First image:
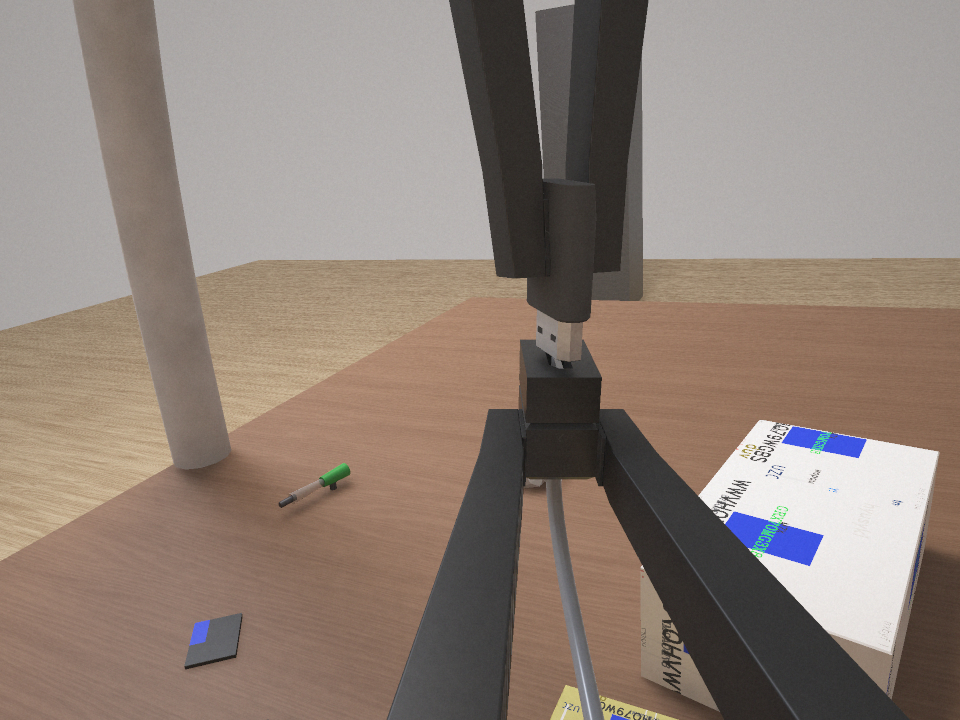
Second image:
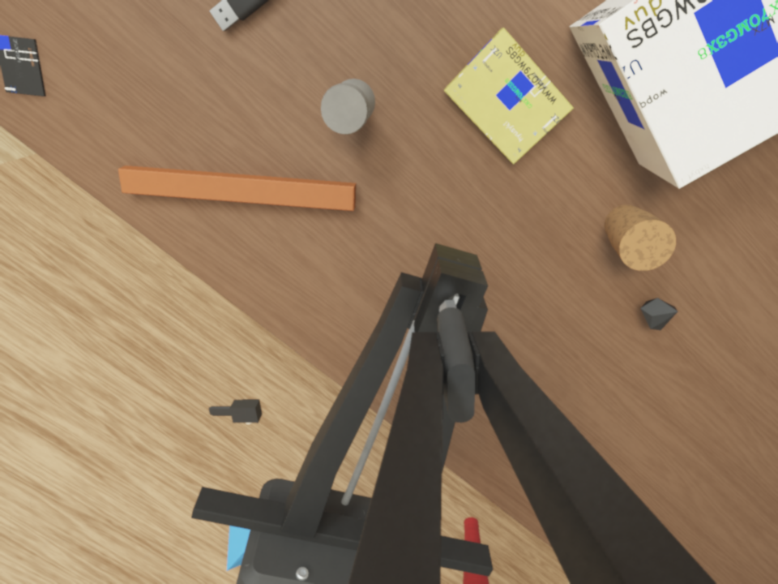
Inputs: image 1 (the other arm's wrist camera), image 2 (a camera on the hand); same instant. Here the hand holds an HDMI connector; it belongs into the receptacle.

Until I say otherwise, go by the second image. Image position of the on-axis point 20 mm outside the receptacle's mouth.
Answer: (458, 351)
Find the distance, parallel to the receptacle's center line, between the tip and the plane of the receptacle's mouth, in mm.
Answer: 2 mm
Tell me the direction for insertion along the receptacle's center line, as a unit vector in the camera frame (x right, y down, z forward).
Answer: [0.00, -0.47, 0.88]
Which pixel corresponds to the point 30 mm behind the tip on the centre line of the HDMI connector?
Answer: (458, 381)
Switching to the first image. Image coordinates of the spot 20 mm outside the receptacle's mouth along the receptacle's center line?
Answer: (561, 265)
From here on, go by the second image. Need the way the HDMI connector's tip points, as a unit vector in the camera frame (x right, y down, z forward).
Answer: [0.00, -0.47, 0.88]
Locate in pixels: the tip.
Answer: (447, 320)
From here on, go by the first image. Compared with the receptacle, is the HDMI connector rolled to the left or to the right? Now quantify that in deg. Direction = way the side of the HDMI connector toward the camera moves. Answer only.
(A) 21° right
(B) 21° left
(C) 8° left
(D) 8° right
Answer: A
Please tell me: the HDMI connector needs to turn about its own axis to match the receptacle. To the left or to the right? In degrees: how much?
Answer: left, 21°
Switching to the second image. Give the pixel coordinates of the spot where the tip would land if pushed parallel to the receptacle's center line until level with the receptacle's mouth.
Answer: (446, 317)
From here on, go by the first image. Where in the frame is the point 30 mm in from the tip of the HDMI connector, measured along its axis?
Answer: (561, 208)
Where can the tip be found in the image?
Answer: (555, 351)
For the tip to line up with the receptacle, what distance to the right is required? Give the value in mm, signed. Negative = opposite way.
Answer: 1
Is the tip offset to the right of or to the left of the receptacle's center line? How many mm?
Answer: left, 1 mm
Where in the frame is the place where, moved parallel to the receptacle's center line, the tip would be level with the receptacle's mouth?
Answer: (555, 359)
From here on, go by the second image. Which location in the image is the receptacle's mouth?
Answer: (450, 313)
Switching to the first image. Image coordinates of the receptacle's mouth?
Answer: (557, 356)
